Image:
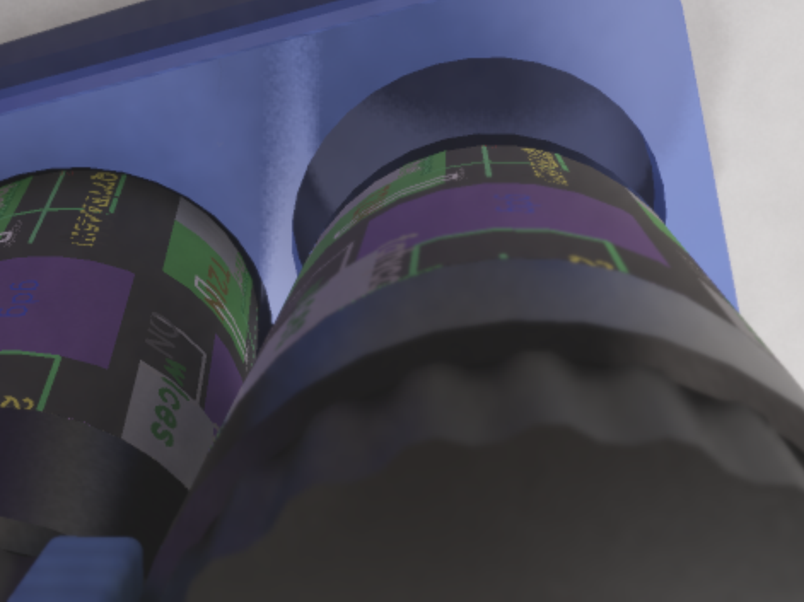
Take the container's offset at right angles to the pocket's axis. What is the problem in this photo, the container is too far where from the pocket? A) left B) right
A
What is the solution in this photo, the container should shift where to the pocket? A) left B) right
B
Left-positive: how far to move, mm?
-2.0 mm
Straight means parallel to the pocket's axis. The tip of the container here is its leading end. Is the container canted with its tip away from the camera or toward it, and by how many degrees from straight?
Tip away from the camera, 19°
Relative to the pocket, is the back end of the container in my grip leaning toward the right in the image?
No
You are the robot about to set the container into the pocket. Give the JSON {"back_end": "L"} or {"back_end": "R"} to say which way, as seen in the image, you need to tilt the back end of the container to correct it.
{"back_end": "R"}
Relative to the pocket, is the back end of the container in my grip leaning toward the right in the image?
No
